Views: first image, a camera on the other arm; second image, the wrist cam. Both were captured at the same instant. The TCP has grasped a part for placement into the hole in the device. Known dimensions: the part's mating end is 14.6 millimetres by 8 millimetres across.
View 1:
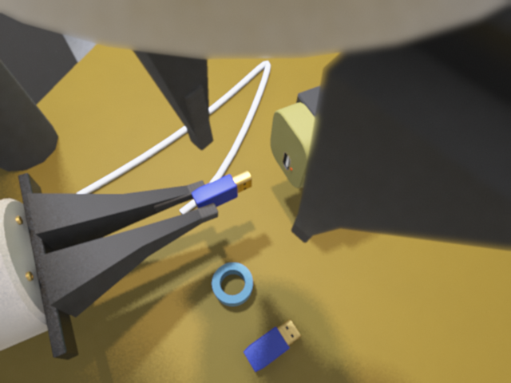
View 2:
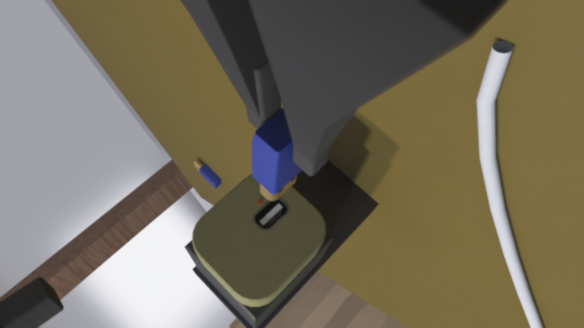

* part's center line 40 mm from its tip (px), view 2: [284, 128]
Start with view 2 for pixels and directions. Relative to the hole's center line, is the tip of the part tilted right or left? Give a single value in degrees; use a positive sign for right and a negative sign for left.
0
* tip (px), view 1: [249, 178]
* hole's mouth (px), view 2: [271, 213]
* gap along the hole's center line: 29.4 mm
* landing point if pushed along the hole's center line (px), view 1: [286, 163]
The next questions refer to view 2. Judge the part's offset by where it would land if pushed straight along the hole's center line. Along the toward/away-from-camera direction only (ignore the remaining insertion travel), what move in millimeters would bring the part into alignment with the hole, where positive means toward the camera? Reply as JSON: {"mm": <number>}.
{"mm": 1.9}
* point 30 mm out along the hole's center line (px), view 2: [273, 188]
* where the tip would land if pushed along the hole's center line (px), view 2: [275, 209]
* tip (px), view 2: [278, 184]
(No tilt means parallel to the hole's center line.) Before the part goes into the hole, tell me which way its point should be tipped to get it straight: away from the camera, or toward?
Away
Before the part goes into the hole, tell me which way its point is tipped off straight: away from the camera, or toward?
Toward
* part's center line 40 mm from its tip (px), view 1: [196, 202]
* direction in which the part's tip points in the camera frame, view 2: [-0.07, 0.45, 0.89]
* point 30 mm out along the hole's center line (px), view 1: [248, 177]
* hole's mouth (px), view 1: [286, 161]
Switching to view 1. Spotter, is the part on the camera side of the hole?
No
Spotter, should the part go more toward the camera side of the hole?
Yes
